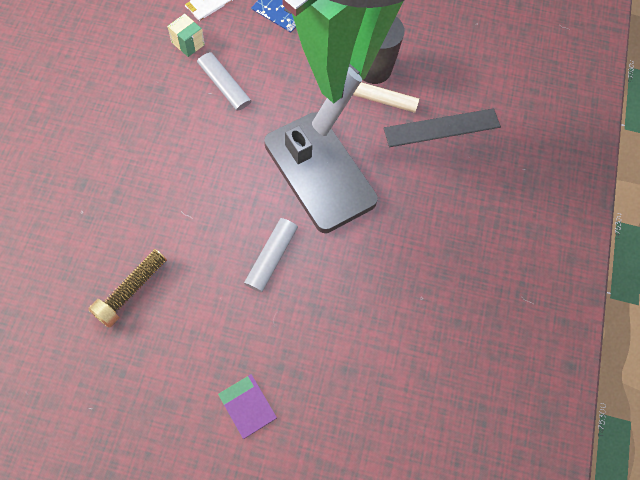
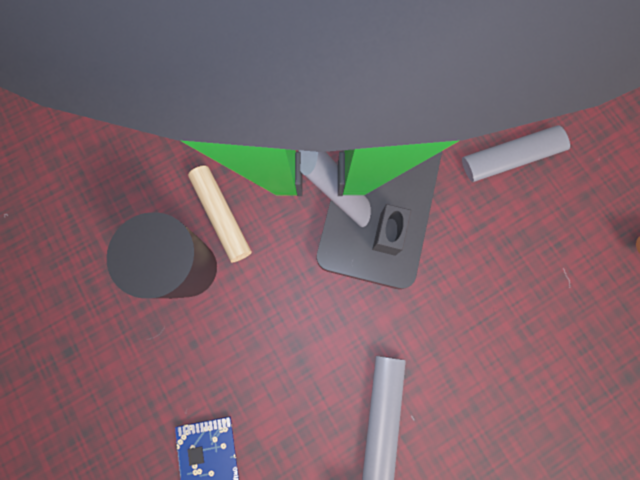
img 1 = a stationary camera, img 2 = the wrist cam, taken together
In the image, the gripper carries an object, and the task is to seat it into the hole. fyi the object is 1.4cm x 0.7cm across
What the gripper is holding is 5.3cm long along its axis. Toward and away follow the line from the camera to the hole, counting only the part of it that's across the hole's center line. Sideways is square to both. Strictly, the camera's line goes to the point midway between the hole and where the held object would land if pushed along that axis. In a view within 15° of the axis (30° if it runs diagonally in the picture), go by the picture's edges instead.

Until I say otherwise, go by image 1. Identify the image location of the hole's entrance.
(298, 138)
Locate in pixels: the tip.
(319, 129)
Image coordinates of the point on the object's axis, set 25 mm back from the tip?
(334, 104)
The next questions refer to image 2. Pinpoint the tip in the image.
(362, 211)
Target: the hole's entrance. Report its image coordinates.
(394, 226)
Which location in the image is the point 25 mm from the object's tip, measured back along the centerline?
(341, 189)
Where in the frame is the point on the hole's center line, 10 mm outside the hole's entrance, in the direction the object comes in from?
(399, 221)
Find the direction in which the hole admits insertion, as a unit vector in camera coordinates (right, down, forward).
[0.00, 0.19, 0.98]
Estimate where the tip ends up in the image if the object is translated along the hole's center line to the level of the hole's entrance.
(362, 213)
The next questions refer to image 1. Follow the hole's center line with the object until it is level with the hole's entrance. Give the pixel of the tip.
(318, 131)
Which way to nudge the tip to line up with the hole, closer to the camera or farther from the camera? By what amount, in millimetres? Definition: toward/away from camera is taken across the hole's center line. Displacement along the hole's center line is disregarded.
6.6 mm closer
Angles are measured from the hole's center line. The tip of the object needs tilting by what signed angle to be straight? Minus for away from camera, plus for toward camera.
-15°
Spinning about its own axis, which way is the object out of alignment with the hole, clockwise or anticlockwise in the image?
It's out anticlockwise.
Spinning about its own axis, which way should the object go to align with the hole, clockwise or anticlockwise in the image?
It should go clockwise.
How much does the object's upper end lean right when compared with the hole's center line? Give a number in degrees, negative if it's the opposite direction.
+21
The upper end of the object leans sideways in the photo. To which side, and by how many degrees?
Right, 21°
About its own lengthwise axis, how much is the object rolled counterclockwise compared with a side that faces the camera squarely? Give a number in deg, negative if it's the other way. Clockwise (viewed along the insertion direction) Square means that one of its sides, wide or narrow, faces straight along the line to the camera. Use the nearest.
-20
